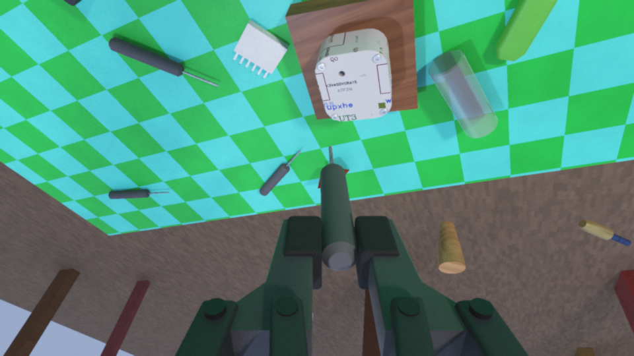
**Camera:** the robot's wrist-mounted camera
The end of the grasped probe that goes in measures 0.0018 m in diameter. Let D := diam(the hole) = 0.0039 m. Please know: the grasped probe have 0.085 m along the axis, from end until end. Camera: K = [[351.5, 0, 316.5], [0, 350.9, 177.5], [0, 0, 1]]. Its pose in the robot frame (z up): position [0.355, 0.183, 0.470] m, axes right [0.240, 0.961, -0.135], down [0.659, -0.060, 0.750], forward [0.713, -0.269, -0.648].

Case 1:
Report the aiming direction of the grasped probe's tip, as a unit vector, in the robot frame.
[0.34, -0.21, -0.92]
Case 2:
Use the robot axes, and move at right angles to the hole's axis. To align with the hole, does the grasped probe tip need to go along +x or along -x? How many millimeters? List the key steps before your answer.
Move right ≈ 0.1 mm, along [0.32, 0.95, 0.00]
Move farther from the camera ≈ 1.5 mm, along [0.95, -0.32, 0.00]
x: 0.1 × 0.32 + 1.5 × 0.95 = 1.5 mm
Answer: +x, 1.5 mm
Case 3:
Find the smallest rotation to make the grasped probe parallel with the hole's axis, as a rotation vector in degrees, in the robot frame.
[13, 20, 0]
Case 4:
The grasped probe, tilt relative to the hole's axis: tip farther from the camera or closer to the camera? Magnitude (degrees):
Farther, 23°
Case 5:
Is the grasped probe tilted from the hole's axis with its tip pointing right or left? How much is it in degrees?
Left, 5°
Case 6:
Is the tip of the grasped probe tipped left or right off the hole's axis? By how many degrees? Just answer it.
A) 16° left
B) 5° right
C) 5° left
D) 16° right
C
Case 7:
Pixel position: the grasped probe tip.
(330, 145)
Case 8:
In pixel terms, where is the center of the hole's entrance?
(341, 74)
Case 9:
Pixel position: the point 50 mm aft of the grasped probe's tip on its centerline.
(334, 197)
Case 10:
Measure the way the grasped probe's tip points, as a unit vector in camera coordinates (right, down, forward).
[0.00, -0.45, 0.89]
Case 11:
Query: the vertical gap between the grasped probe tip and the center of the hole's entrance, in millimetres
65.2 mm
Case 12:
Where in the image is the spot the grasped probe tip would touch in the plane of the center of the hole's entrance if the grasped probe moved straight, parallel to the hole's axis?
(342, 71)
